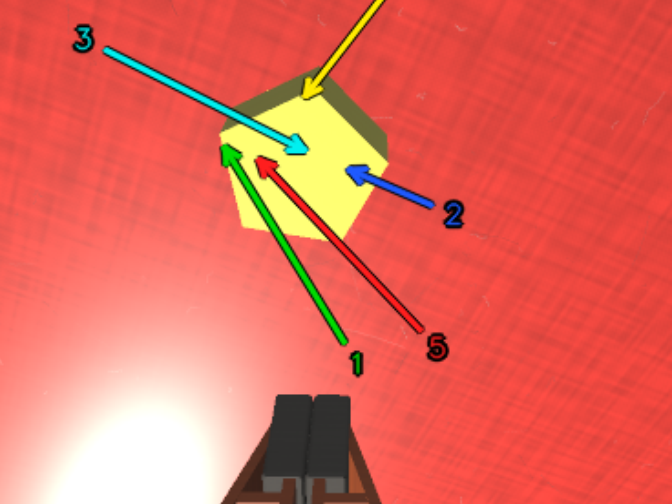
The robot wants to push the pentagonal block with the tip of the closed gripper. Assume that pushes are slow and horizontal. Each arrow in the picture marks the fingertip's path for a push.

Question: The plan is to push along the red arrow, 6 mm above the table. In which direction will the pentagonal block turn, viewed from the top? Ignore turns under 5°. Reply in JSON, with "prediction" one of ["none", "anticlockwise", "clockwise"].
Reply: {"prediction": "clockwise"}
